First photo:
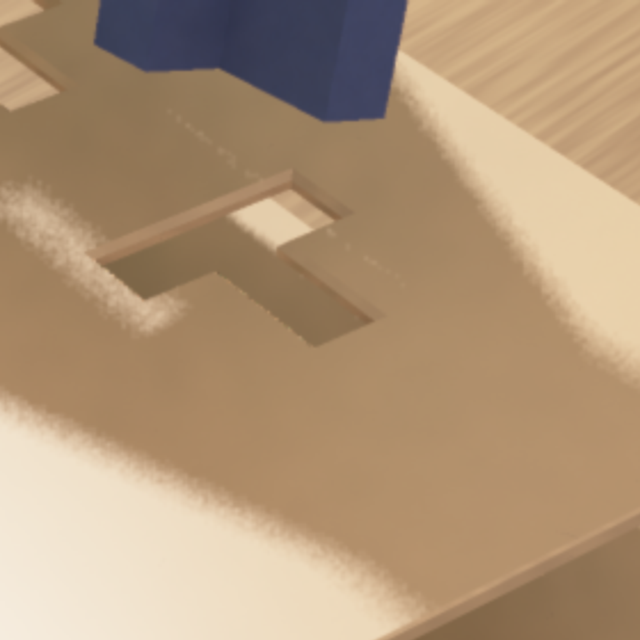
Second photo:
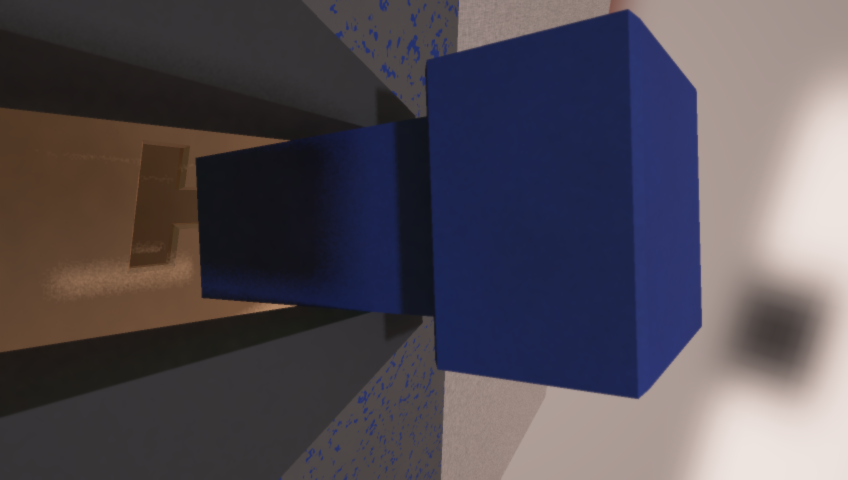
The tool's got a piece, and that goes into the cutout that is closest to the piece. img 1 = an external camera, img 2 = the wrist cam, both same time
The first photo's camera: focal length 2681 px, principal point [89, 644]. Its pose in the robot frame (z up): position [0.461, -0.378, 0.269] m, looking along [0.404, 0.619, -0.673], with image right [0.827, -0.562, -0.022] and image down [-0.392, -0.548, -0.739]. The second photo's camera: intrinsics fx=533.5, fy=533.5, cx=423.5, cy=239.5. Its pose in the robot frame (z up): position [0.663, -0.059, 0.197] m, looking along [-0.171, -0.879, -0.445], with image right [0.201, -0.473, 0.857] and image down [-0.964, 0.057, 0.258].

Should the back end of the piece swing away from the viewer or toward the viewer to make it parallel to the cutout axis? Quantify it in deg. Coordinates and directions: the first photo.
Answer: toward, 15.3°

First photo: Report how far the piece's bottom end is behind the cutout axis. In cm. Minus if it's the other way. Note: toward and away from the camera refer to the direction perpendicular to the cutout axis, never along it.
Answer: +0.2

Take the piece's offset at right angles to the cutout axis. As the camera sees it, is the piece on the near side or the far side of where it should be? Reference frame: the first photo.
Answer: the far side

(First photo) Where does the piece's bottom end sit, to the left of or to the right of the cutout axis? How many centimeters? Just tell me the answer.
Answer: 0.0 cm
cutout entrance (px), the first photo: [267, 268]
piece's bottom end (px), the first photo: [272, 79]
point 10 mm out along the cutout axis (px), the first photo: [269, 200]
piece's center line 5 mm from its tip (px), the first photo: [279, 38]
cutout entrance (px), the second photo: [193, 208]
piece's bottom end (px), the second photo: [256, 226]
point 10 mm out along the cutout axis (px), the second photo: [218, 216]
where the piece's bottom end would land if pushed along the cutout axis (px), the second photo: [187, 203]
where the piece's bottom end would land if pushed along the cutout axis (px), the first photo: [267, 258]
